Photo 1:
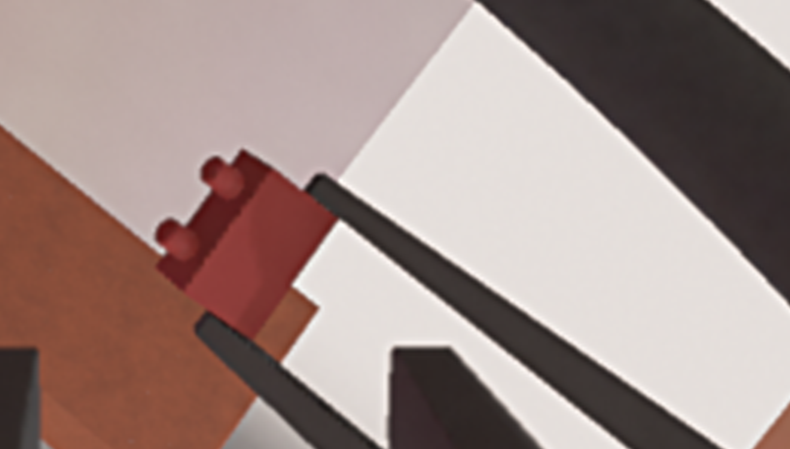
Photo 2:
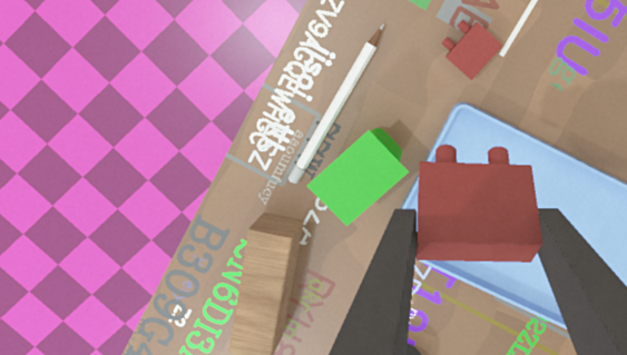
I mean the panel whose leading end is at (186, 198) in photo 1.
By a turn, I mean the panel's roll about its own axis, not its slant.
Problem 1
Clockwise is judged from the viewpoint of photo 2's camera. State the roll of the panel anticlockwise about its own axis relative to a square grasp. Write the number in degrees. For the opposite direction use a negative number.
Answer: -4
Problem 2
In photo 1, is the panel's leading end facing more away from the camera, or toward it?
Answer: Toward
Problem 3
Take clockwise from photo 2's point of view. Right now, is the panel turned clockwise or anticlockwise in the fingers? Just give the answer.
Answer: Clockwise
